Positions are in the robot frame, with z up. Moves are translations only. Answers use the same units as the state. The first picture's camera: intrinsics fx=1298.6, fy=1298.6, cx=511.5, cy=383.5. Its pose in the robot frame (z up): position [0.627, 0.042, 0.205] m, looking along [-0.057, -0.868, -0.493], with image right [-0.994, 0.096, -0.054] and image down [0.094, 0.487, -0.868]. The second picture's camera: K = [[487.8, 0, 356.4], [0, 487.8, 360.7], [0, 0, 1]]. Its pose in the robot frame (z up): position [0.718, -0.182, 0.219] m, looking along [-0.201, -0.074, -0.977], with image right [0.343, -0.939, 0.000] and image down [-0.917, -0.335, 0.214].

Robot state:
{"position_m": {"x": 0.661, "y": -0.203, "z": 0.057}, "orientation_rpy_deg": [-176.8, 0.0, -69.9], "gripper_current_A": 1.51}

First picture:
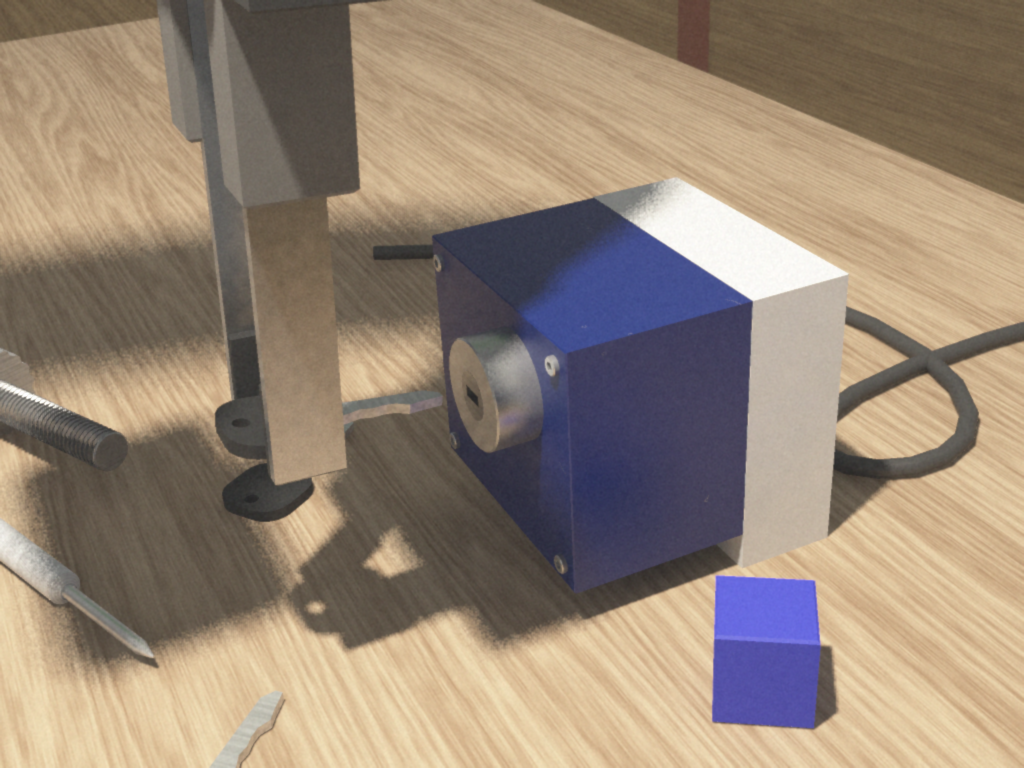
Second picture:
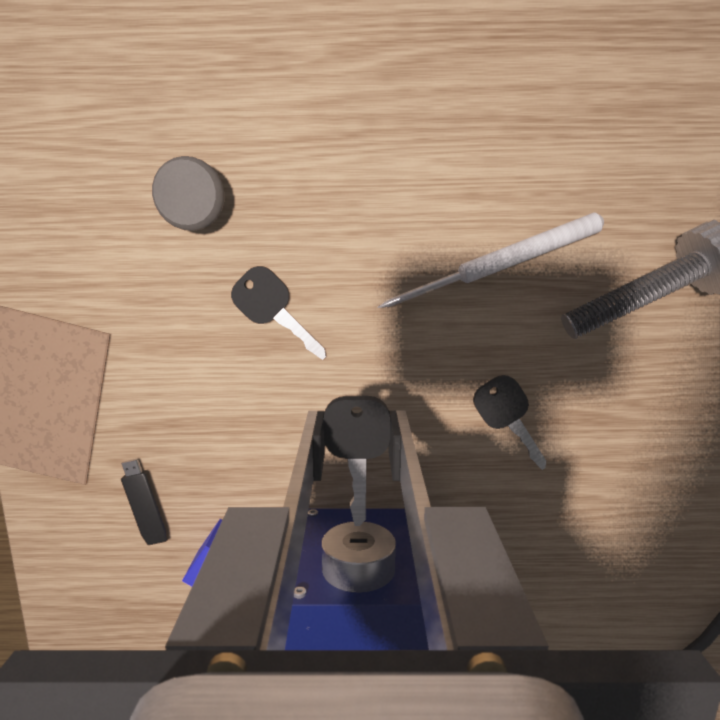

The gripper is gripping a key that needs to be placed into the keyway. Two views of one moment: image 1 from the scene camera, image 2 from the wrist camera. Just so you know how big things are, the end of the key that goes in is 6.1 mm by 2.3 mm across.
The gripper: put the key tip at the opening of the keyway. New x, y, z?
{"x": 0.654, "y": -0.206, "z": 0.055}
